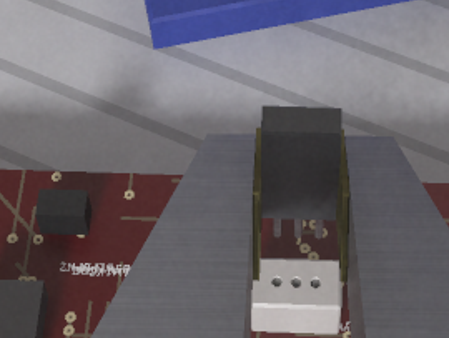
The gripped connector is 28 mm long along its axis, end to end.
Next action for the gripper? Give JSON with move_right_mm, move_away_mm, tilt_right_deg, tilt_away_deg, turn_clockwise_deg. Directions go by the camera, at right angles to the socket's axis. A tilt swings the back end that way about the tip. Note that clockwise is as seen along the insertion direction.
{"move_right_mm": 0.0, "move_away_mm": 0.0, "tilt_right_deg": 0, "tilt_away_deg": 0, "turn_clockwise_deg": 0}
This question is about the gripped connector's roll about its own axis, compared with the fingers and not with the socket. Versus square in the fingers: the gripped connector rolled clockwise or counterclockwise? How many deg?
Clockwise, 1 degree
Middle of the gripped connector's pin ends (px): (298, 234)
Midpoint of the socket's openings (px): (296, 282)
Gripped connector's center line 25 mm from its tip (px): (301, 131)
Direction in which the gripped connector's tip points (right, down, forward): [0.01, 0.66, 0.75]
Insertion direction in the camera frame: [0.01, 0.66, 0.75]
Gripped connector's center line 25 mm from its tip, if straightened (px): (301, 131)
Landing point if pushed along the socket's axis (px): (296, 282)
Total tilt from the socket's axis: 0 degrees
